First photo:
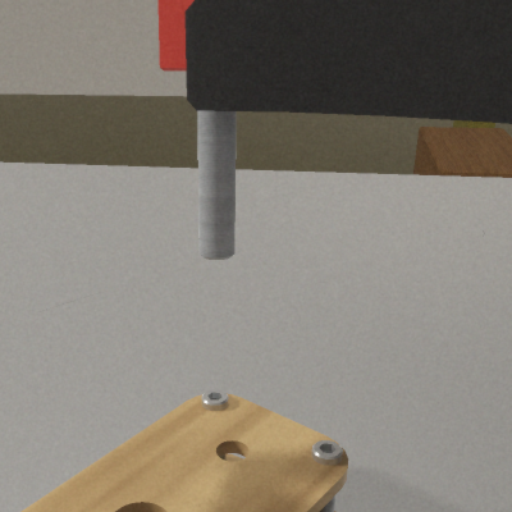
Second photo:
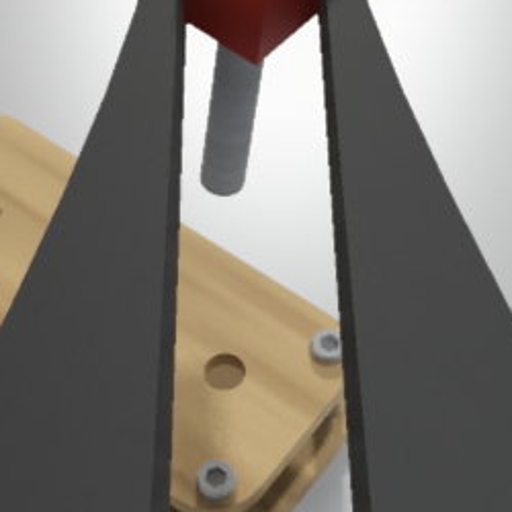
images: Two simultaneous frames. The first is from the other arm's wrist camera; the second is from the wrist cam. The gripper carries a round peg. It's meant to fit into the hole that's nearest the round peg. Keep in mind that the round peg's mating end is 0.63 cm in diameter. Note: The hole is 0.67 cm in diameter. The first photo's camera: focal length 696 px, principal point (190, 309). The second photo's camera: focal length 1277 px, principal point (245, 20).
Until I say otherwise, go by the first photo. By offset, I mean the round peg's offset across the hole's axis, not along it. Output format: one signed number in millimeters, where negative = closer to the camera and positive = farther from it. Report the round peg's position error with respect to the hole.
1

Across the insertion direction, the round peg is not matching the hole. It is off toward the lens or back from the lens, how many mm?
Back from the lens, 1 mm.

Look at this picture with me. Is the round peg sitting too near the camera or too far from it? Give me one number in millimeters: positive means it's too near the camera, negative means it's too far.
-1 mm

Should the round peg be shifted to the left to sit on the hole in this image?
No

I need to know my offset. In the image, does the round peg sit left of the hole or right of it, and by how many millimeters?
Left of it, 3 mm

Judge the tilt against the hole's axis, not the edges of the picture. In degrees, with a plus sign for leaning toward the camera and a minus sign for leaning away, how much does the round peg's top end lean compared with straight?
-7°
